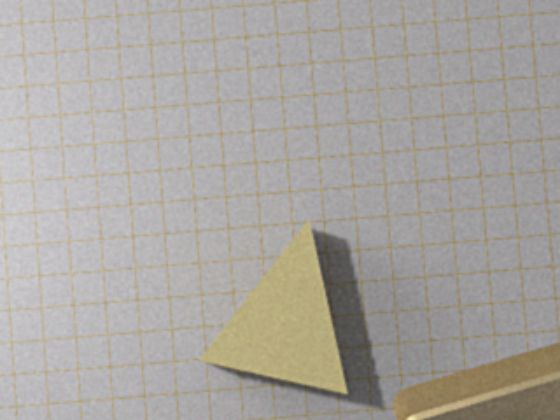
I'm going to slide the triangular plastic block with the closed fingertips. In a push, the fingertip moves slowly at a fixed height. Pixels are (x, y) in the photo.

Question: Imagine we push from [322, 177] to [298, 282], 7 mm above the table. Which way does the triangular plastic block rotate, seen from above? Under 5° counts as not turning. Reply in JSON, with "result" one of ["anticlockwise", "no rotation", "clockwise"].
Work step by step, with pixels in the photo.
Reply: In the photo, it goes mostly down.
The center of mass is at [286, 326].
The push's line passes through the center of mass.
Pushing down, through the center of mass, slides it with almost no turn.
Answer: {"result": "no rotation"}
